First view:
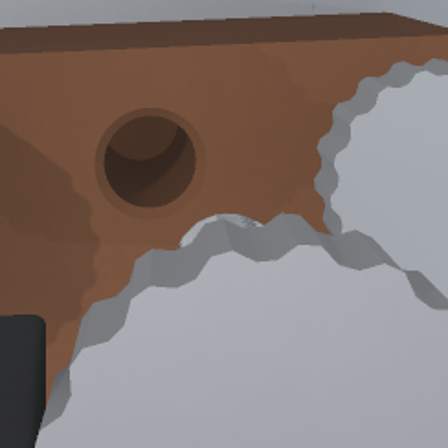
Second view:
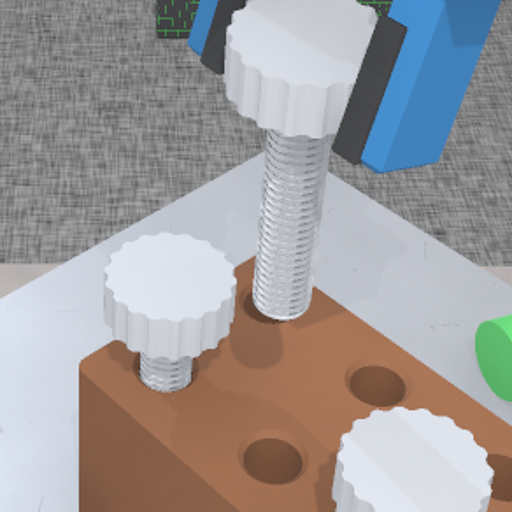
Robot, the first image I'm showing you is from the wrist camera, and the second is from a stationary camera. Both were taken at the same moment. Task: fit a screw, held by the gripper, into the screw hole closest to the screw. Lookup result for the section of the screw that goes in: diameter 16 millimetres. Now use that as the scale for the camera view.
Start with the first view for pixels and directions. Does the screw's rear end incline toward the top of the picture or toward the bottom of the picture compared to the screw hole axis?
up
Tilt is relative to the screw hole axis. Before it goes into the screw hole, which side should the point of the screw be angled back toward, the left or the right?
It should be angled back toward the left.
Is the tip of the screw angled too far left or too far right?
Too far right
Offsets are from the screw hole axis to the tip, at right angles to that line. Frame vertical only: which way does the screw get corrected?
Toward the top
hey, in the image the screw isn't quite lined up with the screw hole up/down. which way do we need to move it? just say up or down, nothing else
up
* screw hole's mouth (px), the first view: (150, 163)
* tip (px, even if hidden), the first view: (227, 267)
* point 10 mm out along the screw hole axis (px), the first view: (153, 173)
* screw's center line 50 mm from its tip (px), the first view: (251, 362)
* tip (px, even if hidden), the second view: (281, 299)
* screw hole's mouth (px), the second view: (273, 456)
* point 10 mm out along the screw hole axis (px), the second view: (275, 432)
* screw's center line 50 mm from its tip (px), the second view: (296, 162)
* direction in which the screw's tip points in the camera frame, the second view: [0.01, 0.77, 0.63]
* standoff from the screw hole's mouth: 50.7 mm
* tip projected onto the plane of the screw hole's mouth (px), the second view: (267, 428)
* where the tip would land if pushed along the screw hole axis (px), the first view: (198, 196)
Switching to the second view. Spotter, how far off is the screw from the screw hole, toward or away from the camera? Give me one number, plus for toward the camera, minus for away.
-10.3 mm
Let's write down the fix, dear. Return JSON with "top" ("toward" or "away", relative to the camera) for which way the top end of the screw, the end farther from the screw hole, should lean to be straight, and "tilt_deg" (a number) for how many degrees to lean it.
{"top": "away", "tilt_deg": 4.5}
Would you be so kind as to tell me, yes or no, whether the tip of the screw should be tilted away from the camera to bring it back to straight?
No
